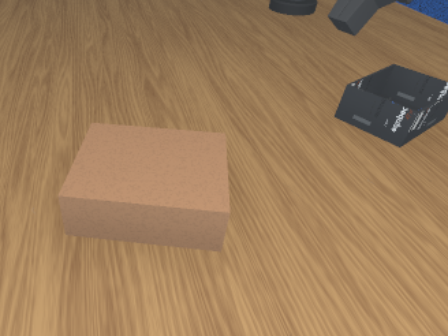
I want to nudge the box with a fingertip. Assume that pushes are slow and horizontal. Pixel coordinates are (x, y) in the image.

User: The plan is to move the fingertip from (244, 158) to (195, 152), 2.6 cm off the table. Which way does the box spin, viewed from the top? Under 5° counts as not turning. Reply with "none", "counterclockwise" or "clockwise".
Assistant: counterclockwise
